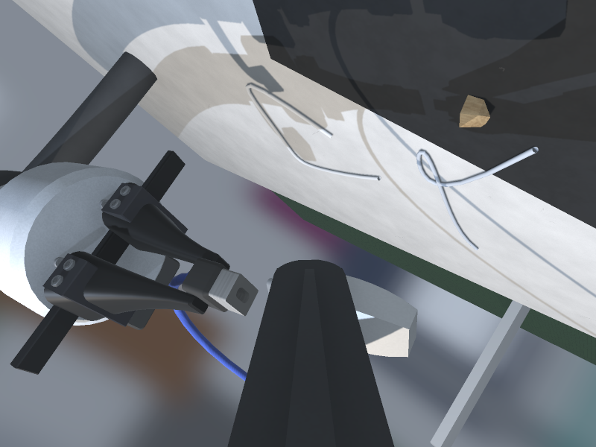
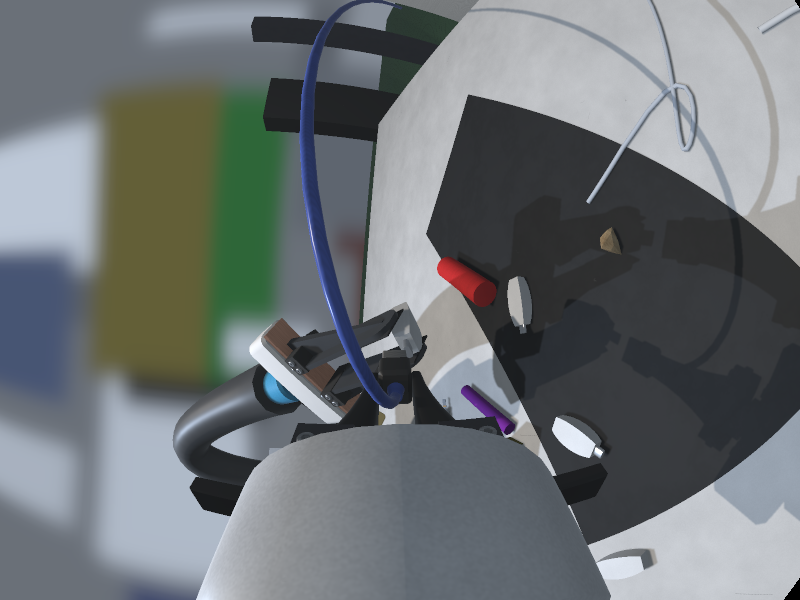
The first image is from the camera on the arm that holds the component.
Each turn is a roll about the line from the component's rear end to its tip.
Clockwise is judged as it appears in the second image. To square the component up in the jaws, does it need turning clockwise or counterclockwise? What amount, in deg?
Counterclockwise, 15°
